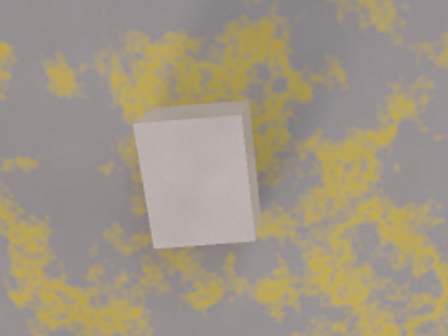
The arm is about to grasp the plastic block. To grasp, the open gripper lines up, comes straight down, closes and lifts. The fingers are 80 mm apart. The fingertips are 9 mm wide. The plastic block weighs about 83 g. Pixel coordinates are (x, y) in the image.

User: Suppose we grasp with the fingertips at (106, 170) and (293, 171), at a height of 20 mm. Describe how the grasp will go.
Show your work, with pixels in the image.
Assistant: Way in: clear.
The fingers overlap it by 24 mm from their tips.
Width at the pads: 42 mm
Once gripped, the pads press on it about 5° from head-on.
Weight: about 83 g
Center of mass: (203, 171), 1 mm horizontally from the middle of where it's gripped
The pads can hold that.
Answer: It's held firmly, and lifts cleanly.
